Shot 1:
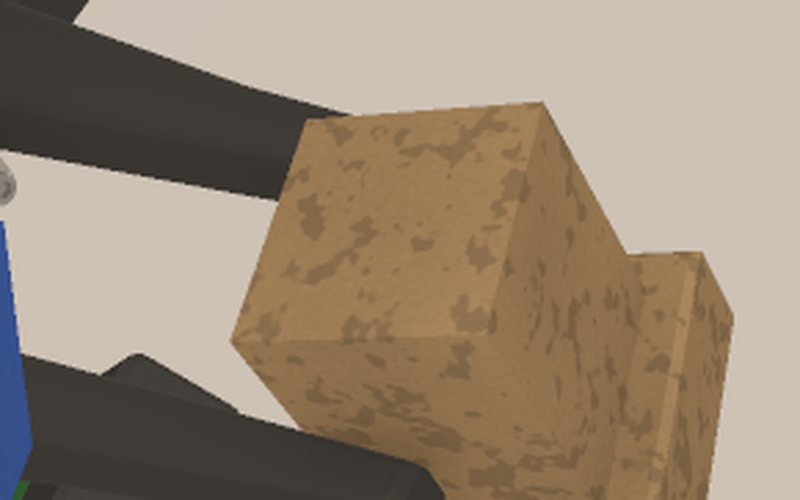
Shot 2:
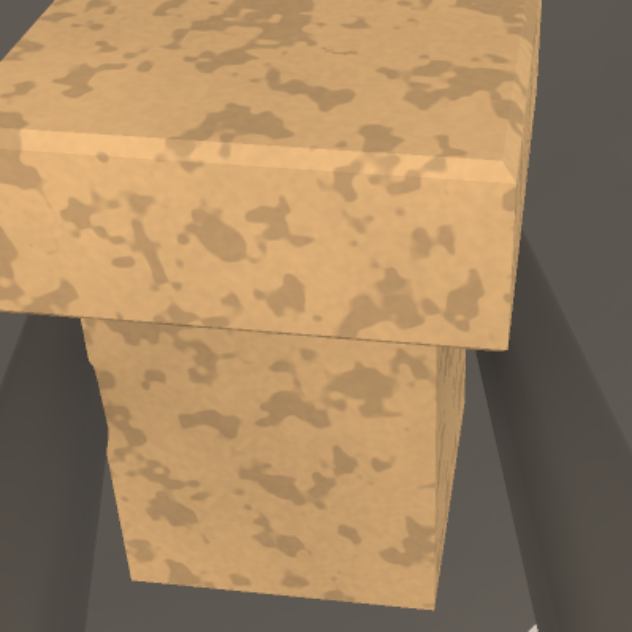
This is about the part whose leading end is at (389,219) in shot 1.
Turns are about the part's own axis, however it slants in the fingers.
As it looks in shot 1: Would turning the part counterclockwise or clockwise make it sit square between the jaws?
clockwise

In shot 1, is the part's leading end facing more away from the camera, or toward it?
toward

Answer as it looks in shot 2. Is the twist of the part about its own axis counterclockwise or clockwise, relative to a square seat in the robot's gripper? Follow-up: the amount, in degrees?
clockwise, 14 deg

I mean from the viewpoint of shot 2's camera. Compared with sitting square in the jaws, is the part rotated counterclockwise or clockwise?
clockwise
